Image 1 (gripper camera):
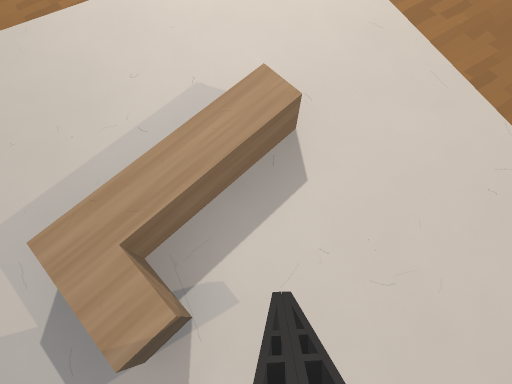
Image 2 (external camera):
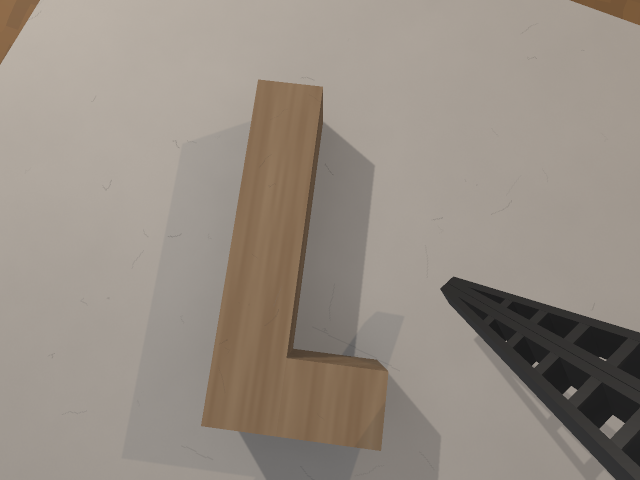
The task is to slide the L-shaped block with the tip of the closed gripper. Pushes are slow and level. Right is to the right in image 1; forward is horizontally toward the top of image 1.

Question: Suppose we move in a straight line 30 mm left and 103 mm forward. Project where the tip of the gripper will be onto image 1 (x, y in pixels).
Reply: (224, 112)

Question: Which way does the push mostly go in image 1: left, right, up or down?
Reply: up

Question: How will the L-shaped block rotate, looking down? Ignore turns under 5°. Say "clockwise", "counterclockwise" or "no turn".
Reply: counterclockwise
